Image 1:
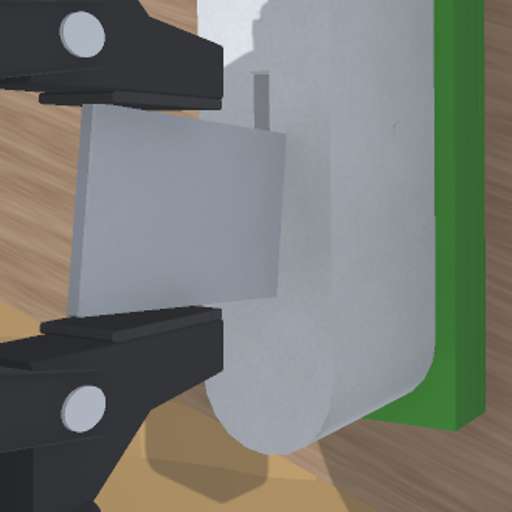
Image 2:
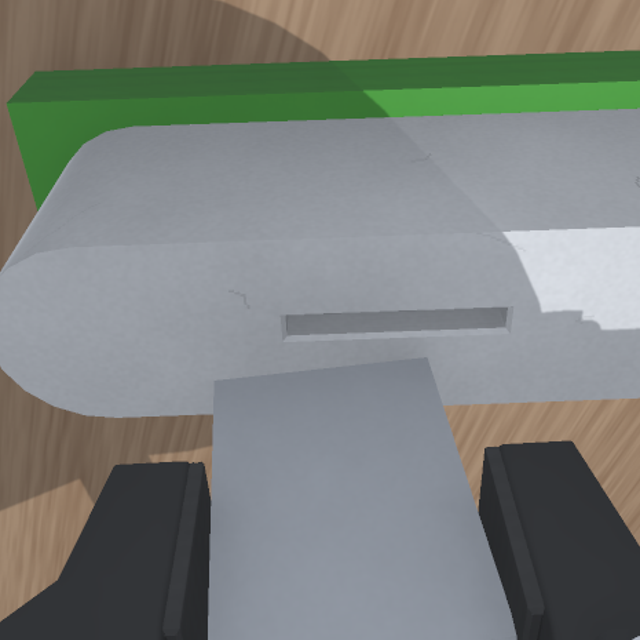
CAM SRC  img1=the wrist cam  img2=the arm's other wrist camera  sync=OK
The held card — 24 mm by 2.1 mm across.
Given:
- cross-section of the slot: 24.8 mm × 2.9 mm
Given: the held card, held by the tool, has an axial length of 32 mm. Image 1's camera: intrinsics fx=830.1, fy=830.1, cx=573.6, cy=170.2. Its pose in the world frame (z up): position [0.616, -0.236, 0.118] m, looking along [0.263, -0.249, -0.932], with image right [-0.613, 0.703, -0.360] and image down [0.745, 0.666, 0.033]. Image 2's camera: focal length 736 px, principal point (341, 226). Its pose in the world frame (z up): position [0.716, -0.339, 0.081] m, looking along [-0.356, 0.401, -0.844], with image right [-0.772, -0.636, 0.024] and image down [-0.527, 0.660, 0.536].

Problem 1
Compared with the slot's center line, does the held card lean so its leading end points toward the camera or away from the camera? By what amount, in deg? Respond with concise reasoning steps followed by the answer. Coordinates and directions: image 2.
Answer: Leading end at (322, 374)
20 mm back along its center line: (345, 530)
If it were straight, that would be at (322, 531)
The difference has a component of 1.2 px away from the camera
At about 6.94 px/mm, that's 1.2 / 6.94 = 0.2 mm
Its back end leans asin(0.2 / 20) = 1° that way, so its leading end points toward the camera
Answer: 1° toward
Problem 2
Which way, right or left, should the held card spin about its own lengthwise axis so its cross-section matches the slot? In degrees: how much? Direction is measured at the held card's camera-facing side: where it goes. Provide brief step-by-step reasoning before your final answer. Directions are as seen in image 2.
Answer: Across its leading end, its midline runs from (215, 386) to (426, 362)
Matched to the slot, that would run from (215, 386) to (426, 362)
So it's rolled about 0°
Answer: 0°
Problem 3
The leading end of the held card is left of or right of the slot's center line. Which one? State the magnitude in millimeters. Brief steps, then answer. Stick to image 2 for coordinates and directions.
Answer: Leading end at (322, 374), slot at (396, 324)
Gap along the axis ≈ 2.2 mm
Pushed straight in, it lands at (322, 360)
Its miss has a component of 76.9 px left
Scale that way ≈ 8.8 px/mm
Offset = 76.9 / 8.8 = 8.7 mm
Answer: 8.7 mm left
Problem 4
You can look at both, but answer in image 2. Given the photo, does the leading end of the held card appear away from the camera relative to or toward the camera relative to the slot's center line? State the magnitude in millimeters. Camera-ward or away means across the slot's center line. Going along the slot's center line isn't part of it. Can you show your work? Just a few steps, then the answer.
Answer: Image 2: leading end at (322, 374), slot at (396, 324)
Image 1: leading end at (276, 214), slot at (259, 156)
Let g be the gap along the axis, d the offset away from image 2's camera, and s the offset to the right in image 2
s ≈ -8.7 mm
In image 2 it looks 4.5 mm out along the axis: 0.65 g + 0.76 d + 0.06 s = 4.5
In image 1 it looks -2.1 mm out along the axis: 0.67 g - 0.74 d + 0.01 s = -2.1
Solving: g = 2.2 mm, d = 4.7 mm
Answer: 4.7 mm away
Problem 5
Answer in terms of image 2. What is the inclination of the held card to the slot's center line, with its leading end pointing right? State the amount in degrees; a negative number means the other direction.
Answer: -6
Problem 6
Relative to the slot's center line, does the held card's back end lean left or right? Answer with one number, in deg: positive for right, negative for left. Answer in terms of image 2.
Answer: 6
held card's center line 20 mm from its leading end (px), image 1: (166, 211)
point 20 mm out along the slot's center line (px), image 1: (149, 158)
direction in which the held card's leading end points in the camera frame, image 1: [0.35, 0.07, 0.93]
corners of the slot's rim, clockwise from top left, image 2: (285, 318), (508, 310), (506, 330), (286, 338)
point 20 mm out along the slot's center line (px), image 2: (416, 470)
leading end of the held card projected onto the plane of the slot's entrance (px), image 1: (287, 213)
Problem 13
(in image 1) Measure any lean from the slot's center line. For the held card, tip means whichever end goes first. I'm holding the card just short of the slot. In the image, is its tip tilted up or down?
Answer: Down
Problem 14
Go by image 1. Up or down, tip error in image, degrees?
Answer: Down 6°
